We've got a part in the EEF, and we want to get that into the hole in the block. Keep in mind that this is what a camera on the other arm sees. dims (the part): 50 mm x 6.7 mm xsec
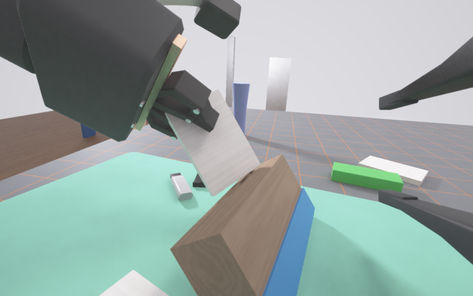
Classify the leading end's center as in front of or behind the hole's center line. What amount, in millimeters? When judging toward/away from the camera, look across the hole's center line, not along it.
Hard to tell from this view: somewhere between 1.0 mm in front and 18.0 mm behind. A closer look or another angle would help.

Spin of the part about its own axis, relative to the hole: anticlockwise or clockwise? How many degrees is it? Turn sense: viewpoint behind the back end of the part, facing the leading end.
Clockwise, 35°

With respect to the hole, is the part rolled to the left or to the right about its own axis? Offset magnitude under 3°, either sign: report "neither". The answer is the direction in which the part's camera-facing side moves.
Left

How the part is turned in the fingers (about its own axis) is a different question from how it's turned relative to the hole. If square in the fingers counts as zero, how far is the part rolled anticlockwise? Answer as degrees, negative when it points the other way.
-12
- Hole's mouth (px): [241, 182]
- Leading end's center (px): [237, 179]
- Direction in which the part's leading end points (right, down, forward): [0.49, 0.87, 0.05]
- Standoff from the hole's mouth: 2.5 mm
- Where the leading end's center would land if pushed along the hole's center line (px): [238, 182]
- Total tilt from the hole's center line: 0°
